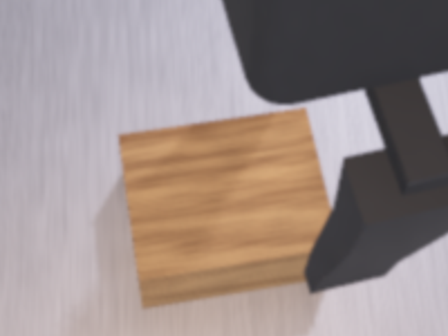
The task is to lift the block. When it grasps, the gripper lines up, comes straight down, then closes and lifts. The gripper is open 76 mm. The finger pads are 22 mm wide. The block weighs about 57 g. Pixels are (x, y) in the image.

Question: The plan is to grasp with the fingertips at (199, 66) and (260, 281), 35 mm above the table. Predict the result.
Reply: The fingers miss it, and close on air.
